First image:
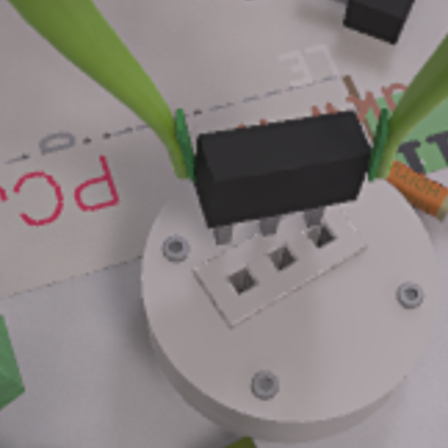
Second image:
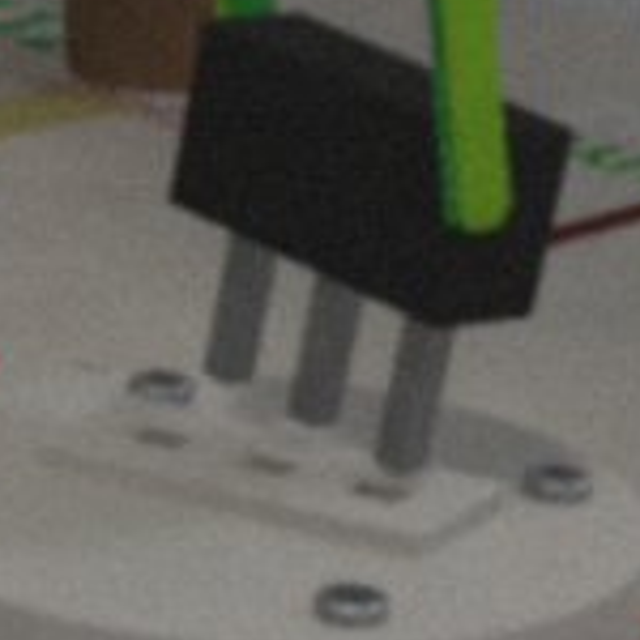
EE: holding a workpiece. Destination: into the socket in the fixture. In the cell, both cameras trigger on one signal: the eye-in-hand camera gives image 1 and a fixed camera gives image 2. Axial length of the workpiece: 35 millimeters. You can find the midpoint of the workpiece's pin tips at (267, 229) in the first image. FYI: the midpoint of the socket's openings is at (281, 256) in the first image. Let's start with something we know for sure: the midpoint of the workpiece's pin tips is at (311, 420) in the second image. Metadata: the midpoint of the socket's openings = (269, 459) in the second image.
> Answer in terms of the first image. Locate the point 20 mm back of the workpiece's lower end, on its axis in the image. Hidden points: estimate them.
(277, 183)
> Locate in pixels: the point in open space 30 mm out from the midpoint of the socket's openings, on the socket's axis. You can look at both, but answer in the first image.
(293, 200)
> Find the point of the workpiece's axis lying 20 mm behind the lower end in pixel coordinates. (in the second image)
(353, 225)
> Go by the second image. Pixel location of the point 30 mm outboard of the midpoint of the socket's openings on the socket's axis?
(294, 158)
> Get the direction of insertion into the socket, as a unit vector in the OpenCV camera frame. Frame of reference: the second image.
[-0.02, 0.91, 0.41]
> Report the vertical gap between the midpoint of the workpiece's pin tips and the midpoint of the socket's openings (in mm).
2.1
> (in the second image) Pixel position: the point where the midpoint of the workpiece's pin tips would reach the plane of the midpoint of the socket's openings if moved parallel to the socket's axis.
(309, 440)
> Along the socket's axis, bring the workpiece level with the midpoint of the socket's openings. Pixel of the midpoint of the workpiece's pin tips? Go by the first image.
(266, 233)
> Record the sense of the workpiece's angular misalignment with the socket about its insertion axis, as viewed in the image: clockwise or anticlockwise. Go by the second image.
clockwise
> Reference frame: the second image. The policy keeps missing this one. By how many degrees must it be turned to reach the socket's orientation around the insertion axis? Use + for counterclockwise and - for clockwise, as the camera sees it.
16.7°
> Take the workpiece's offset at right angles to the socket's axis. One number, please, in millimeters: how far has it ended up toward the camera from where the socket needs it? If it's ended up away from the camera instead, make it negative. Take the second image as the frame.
-6.6 mm
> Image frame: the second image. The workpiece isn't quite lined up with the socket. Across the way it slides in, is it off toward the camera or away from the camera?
away
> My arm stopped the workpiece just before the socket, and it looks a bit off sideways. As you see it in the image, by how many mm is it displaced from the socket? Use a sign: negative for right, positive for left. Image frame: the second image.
-3.7 mm
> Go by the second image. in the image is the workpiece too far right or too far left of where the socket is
too far right
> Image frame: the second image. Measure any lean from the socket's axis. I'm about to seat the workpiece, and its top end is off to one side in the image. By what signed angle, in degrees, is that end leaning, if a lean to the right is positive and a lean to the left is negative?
6.8°
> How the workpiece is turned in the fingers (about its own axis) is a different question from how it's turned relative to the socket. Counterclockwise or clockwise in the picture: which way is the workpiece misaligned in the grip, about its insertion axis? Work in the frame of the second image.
counterclockwise
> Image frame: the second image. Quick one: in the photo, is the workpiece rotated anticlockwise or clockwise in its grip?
It's rotated anticlockwise in its grip.
